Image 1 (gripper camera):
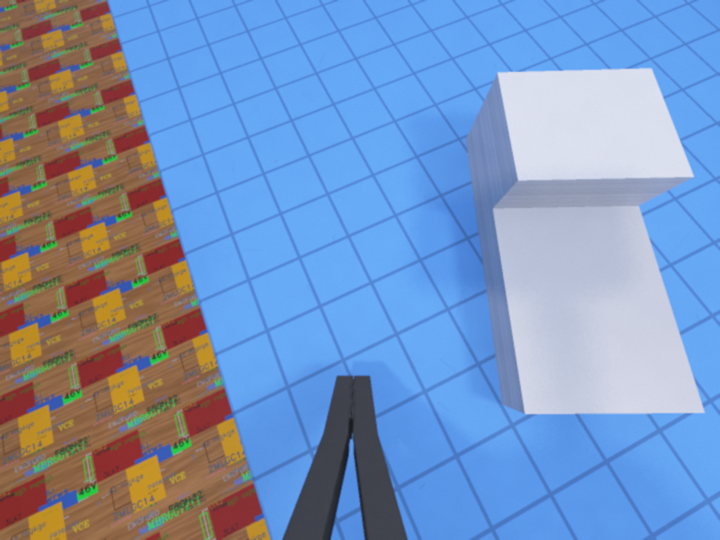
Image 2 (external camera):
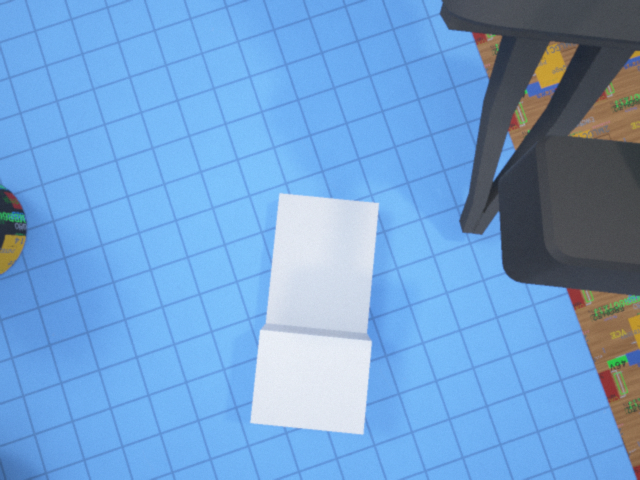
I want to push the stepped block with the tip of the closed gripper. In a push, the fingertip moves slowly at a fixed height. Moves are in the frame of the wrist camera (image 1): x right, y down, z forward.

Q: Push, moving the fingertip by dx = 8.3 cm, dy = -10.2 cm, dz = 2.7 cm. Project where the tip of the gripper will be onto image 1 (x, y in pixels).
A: (531, 145)

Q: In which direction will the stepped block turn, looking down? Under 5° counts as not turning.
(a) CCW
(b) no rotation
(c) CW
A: c
